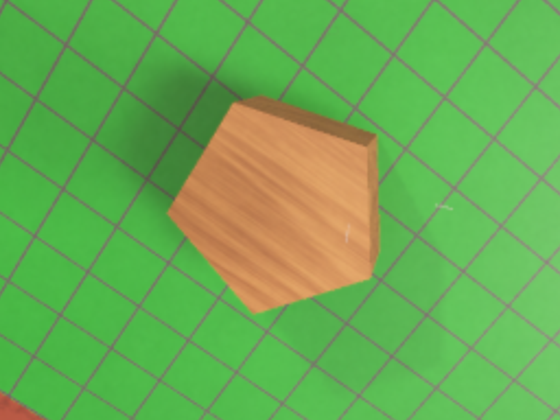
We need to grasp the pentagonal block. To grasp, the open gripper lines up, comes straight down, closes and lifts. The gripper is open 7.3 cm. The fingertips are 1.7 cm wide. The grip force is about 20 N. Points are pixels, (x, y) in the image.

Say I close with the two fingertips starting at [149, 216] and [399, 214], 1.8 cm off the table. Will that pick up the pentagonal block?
Yes.
